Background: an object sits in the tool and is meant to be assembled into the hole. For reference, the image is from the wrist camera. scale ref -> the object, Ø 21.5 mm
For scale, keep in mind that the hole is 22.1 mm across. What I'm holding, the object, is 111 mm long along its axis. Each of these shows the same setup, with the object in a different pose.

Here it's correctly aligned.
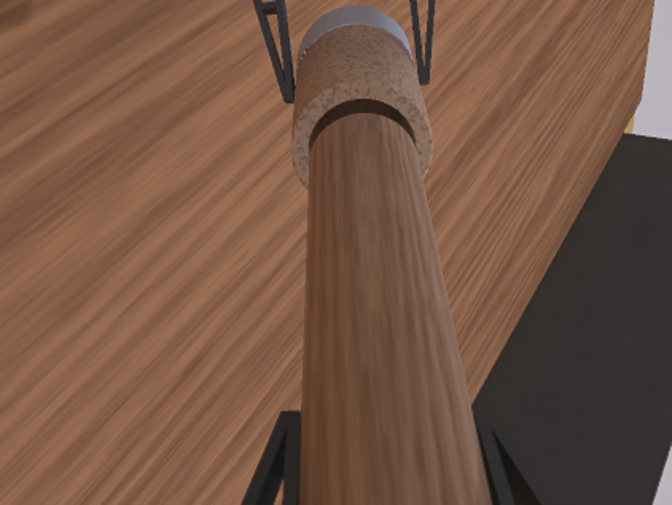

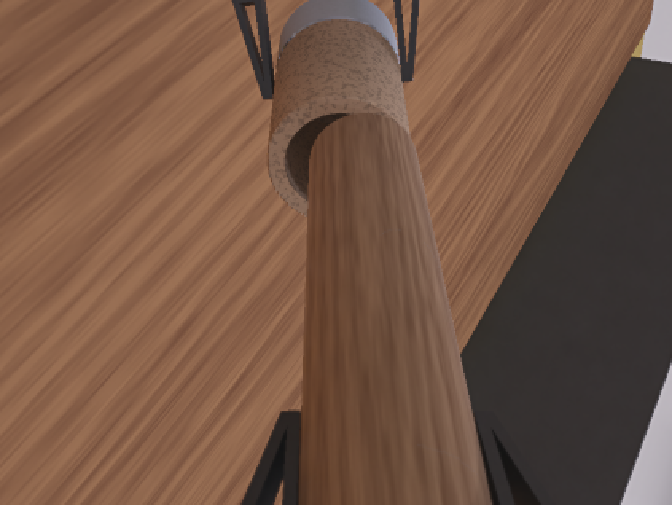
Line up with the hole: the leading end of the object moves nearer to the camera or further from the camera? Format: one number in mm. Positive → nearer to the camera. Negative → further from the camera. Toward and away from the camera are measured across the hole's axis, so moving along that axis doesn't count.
-0.2

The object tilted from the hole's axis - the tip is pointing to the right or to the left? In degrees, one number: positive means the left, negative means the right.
1
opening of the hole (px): (339, 163)
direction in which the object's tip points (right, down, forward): [0.01, -0.54, 0.84]

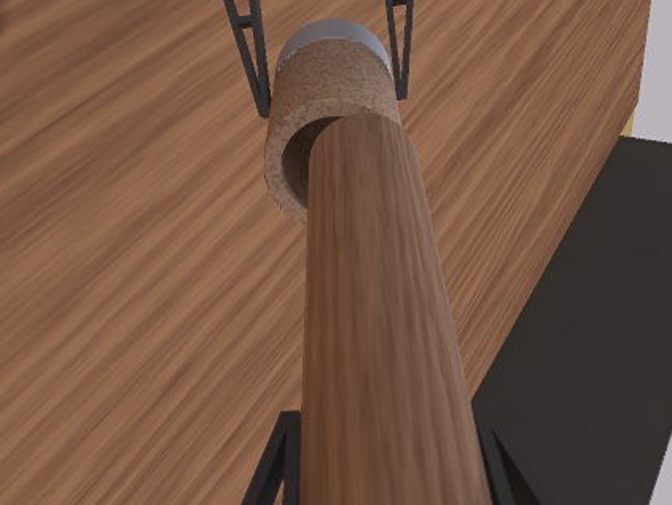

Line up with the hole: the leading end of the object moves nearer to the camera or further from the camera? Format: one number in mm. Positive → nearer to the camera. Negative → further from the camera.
-1.5

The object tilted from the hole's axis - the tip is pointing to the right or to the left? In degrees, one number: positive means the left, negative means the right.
0
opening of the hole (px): (335, 168)
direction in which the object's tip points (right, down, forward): [0.01, -0.54, 0.84]

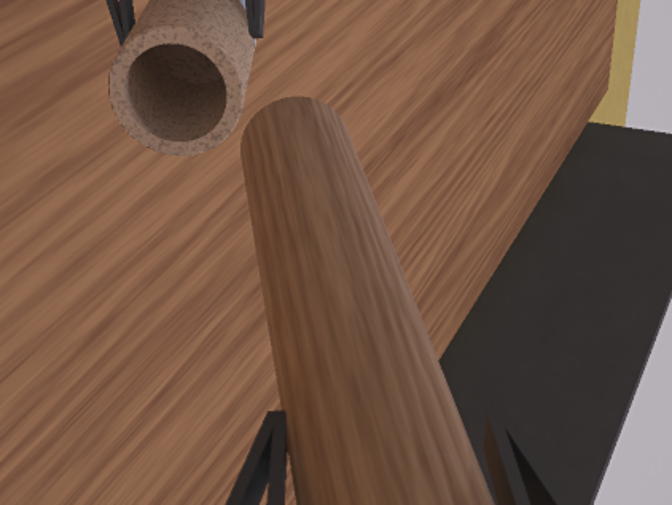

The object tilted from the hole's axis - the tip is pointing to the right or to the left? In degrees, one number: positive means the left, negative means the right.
9
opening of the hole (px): (175, 94)
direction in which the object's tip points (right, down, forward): [-0.14, -0.57, 0.81]

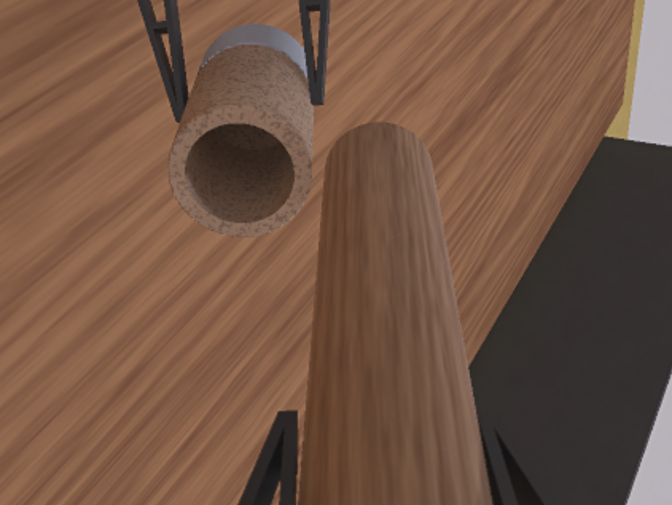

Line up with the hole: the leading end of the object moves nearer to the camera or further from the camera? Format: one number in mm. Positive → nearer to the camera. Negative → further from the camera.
-2.1

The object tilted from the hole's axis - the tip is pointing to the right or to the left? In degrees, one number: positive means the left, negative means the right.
-2
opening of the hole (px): (239, 174)
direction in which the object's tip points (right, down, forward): [0.04, -0.51, 0.86]

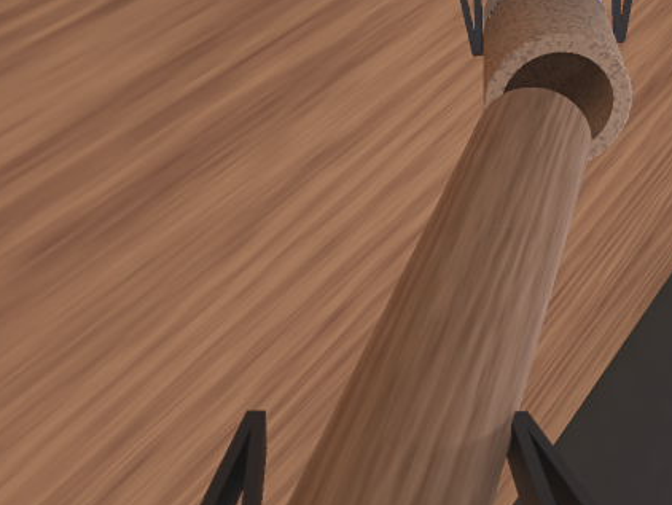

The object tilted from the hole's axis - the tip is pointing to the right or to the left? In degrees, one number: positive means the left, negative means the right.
-12
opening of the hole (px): (556, 105)
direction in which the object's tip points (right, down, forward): [0.36, -0.58, 0.74]

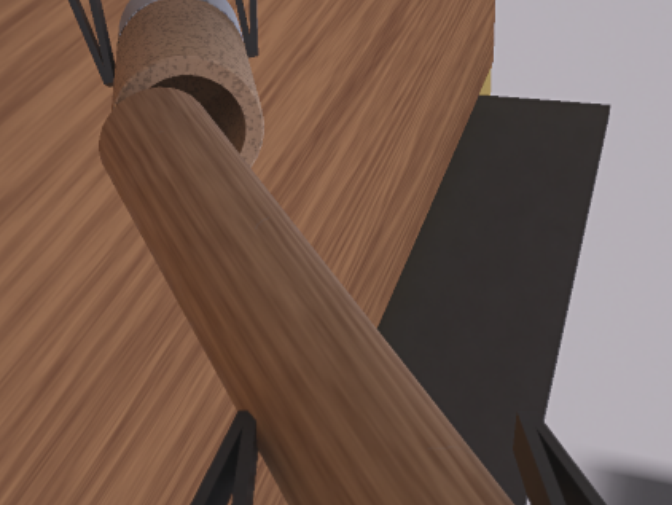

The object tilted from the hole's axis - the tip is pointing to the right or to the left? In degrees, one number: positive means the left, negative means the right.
17
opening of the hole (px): (188, 130)
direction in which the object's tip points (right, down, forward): [-0.42, -0.57, 0.70]

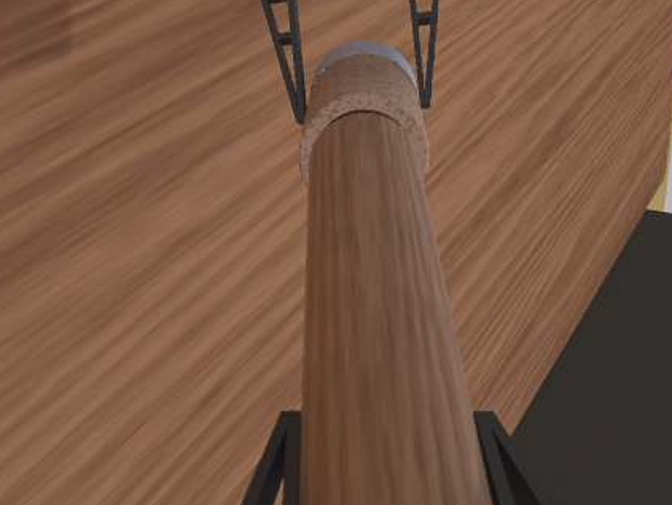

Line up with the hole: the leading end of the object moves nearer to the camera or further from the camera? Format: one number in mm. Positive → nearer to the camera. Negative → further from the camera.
-6.4

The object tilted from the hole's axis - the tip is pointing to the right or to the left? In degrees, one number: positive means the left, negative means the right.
2
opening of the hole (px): (363, 157)
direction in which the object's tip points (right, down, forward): [0.01, -0.54, 0.84]
